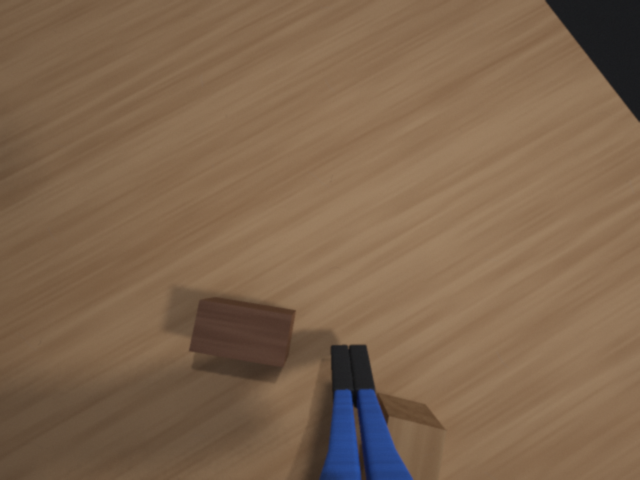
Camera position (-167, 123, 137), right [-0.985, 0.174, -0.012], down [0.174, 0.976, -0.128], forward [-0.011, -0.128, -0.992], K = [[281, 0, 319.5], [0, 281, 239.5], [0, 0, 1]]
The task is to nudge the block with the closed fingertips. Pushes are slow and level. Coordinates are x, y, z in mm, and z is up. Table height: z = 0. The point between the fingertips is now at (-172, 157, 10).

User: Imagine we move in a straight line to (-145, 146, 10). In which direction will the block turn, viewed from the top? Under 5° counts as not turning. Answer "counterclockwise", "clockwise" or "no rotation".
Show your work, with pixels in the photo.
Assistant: The push goes from (348, 353) to (281, 336).
In the photo, it goes mostly left.
The center of mass is at (246, 329).
The push's line passes through the center of mass.
Pushing left, through the center of mass, slides it with almost no turn.
Answer: no rotation

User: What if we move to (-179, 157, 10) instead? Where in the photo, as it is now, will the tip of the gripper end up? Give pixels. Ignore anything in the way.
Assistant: (363, 350)

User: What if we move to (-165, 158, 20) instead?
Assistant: (332, 365)

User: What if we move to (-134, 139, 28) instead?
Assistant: (242, 334)

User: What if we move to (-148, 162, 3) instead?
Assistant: (296, 368)
